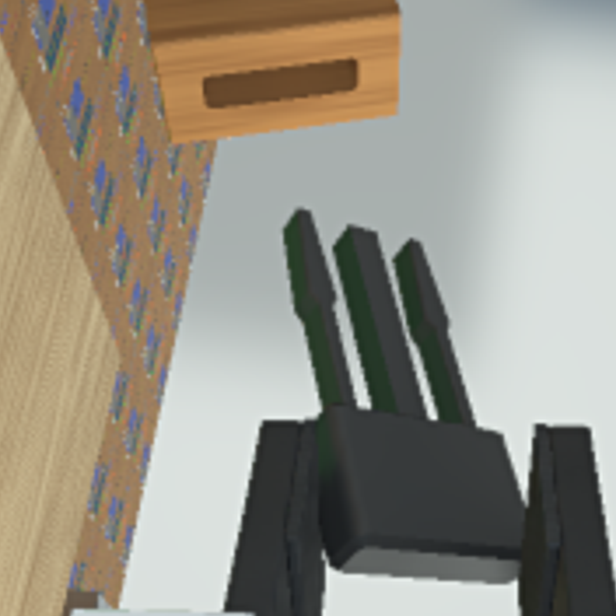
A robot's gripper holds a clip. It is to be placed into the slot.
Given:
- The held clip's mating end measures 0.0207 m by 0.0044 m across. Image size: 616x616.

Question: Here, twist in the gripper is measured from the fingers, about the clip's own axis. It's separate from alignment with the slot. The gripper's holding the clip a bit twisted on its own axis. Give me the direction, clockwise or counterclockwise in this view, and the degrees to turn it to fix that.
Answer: Counterclockwise, 33.1°
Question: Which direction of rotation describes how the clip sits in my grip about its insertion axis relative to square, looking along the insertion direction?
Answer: Clockwise
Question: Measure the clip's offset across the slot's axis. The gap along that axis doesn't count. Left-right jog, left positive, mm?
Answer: 4.6 mm
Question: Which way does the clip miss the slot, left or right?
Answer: right
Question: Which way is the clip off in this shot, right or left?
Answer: It's off to the right.
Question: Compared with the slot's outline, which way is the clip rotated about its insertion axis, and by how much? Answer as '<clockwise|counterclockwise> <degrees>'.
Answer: clockwise 31.0
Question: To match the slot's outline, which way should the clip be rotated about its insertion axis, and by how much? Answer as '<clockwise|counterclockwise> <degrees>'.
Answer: counterclockwise 31.0
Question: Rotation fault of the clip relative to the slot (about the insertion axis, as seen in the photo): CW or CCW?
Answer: CW
